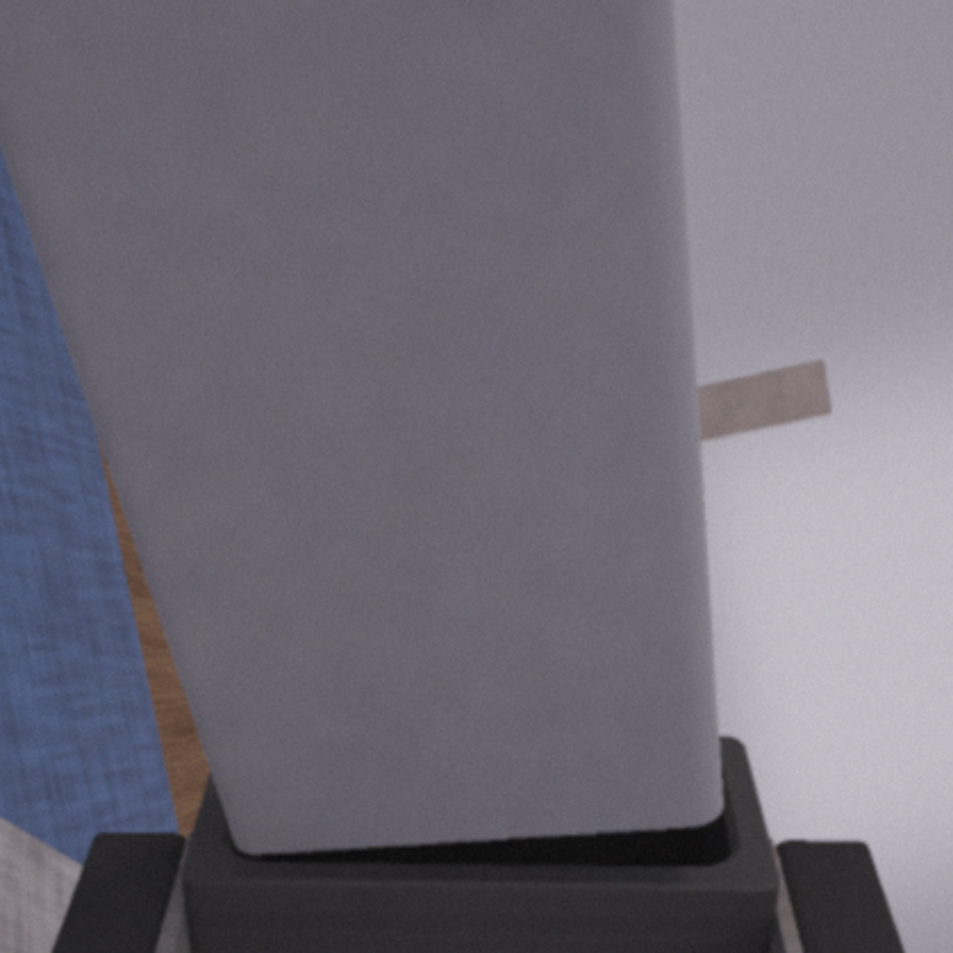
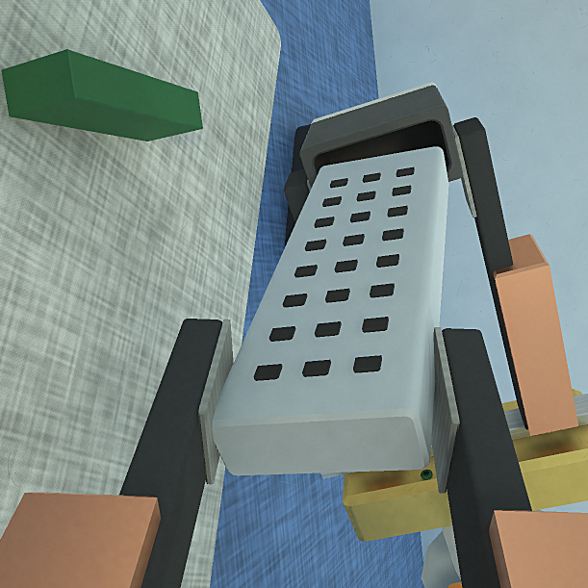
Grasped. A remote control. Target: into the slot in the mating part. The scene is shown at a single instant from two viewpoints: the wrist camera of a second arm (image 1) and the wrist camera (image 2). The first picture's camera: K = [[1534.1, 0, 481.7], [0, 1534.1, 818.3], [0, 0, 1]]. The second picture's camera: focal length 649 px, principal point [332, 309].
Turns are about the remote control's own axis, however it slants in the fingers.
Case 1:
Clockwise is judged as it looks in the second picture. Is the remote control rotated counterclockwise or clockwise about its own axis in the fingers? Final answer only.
Counterclockwise
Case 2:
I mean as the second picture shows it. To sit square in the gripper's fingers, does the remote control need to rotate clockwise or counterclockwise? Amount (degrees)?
Clockwise, 16°
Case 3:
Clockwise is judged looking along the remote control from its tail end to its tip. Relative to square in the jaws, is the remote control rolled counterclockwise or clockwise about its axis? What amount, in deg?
Counterclockwise, 16°
